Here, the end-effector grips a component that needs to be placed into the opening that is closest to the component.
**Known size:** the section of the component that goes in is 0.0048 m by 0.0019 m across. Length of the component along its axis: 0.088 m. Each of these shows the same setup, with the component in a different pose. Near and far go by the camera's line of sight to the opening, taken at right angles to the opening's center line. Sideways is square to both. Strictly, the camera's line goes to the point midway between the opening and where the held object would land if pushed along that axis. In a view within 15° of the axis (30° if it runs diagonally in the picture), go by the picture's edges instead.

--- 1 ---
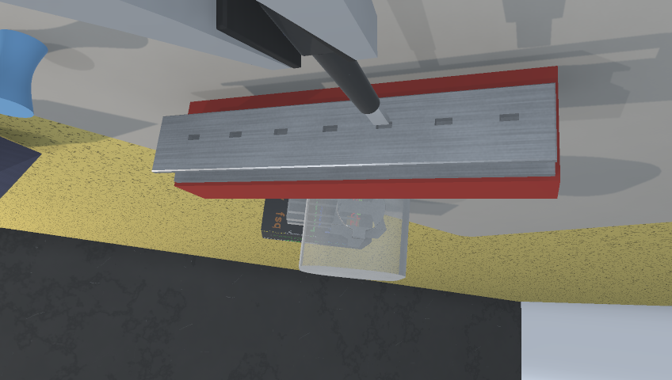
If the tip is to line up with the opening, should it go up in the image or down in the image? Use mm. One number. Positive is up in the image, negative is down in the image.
0.0
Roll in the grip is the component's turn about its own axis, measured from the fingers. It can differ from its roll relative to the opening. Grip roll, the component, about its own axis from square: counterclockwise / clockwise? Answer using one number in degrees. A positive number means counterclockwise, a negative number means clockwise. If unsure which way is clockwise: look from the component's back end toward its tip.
0.0
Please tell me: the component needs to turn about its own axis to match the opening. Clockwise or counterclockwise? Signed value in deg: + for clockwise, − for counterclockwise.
0.0
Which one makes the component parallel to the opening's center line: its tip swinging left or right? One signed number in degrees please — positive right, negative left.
0.0
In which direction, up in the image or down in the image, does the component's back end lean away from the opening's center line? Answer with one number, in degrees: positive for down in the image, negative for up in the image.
0.0
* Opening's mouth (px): (384, 125)
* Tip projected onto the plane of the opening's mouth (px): (384, 125)

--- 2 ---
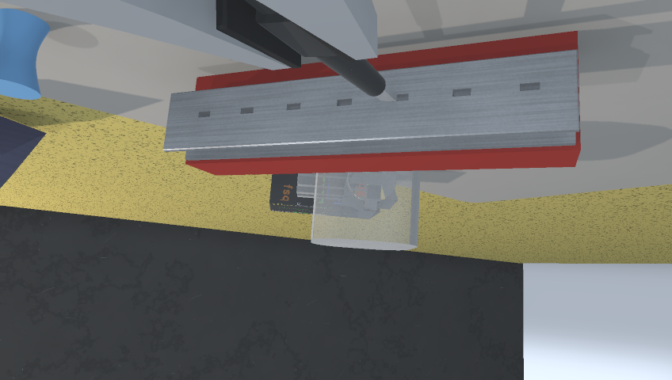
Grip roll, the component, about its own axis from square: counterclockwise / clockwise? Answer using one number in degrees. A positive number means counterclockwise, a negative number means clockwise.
-6.1
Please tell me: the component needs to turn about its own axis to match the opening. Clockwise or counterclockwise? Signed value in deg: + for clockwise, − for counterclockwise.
-6.2
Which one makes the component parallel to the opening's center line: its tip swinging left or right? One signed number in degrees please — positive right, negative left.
-2.8
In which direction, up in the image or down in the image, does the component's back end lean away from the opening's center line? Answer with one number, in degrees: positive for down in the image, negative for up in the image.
5.3
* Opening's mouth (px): (400, 97)
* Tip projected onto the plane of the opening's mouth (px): (389, 98)

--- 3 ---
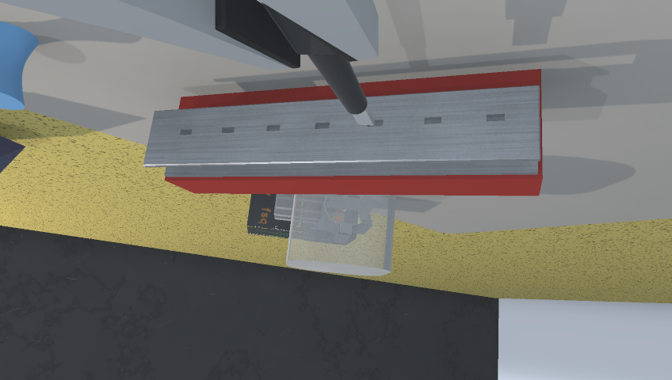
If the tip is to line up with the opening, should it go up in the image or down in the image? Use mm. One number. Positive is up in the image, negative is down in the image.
1.8
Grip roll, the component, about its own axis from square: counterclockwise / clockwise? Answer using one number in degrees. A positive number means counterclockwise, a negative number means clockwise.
-5.0
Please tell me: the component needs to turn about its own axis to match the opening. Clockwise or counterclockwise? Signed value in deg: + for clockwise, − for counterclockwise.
-5.0
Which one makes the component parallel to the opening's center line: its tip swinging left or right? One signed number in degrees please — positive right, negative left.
2.5
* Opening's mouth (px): (375, 123)
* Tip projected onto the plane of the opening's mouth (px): (371, 129)

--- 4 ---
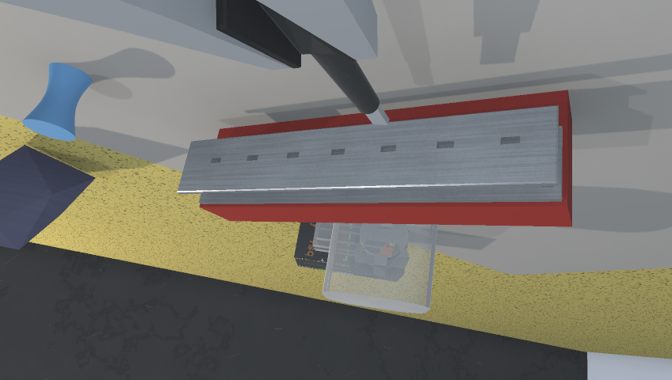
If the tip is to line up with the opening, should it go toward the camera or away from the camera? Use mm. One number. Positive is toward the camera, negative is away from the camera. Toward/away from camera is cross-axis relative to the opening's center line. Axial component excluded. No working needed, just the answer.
3.9
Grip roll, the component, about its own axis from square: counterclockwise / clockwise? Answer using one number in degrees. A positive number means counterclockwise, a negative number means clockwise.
-6.9
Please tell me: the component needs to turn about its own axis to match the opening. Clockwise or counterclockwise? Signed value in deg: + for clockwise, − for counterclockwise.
-5.3
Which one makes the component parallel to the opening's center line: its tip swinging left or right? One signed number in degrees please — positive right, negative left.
2.1
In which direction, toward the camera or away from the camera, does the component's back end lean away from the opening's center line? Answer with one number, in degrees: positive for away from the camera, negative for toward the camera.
-8.1
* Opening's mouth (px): (388, 148)
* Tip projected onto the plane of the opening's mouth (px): (390, 132)

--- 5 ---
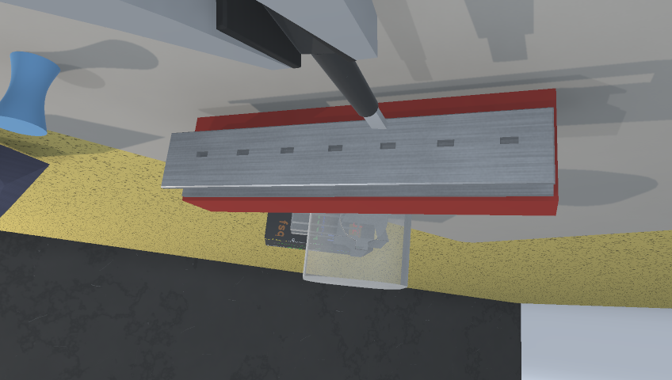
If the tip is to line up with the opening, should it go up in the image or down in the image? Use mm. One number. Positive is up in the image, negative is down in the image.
-3.0
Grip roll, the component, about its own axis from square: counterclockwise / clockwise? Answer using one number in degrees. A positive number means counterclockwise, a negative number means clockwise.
-5.6
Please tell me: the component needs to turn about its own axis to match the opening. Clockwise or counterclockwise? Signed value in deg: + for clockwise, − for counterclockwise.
-5.6
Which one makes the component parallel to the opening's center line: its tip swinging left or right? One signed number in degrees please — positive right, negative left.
0.6
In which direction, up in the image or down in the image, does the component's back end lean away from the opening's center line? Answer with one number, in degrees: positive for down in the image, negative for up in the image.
-1.7
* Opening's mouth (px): (387, 145)
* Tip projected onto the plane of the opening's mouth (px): (387, 136)

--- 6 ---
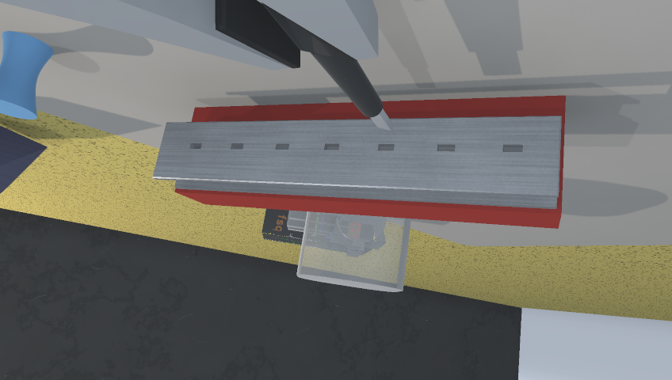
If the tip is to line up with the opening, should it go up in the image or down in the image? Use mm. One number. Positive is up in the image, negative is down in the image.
-5.4
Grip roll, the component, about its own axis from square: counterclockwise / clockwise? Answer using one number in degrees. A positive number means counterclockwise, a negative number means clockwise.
-19.6
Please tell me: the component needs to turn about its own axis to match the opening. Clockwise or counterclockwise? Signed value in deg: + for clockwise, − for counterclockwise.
-16.6
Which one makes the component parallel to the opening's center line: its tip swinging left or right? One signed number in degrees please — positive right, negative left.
-1.6
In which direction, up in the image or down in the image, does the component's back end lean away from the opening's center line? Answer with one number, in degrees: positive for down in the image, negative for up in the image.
-1.9
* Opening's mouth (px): (386, 147)
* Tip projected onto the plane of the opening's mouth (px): (388, 130)
